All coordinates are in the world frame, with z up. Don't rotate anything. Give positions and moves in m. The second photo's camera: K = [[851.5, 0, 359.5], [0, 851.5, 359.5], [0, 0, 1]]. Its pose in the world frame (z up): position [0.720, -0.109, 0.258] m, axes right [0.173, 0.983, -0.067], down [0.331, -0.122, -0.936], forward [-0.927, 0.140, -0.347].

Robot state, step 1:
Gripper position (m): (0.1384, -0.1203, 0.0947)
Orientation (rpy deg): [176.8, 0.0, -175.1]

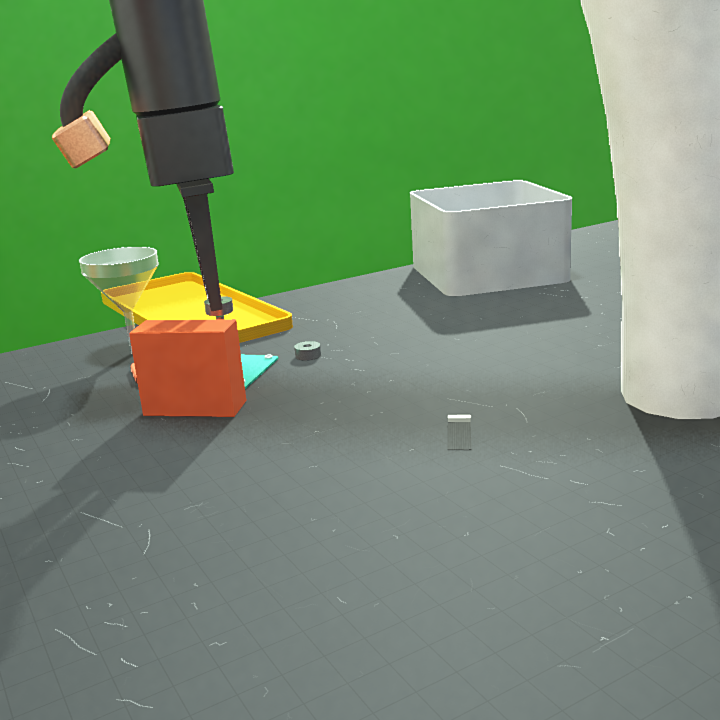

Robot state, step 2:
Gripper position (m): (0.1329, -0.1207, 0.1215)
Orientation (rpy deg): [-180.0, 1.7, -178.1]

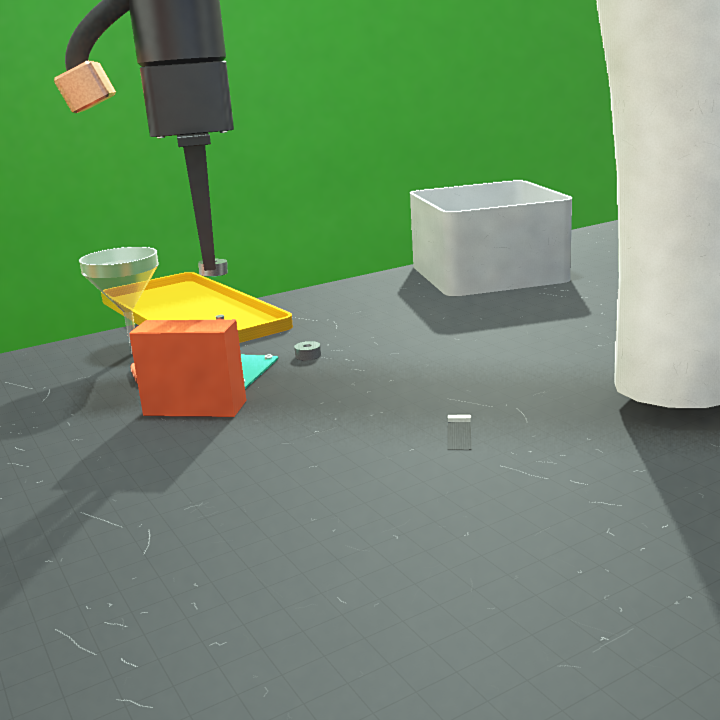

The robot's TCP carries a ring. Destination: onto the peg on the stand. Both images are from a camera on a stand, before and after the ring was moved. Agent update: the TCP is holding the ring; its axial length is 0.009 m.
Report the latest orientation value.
[-180.0, 1.7, -178.1]
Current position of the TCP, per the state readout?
(0.1329, -0.1207, 0.1215)
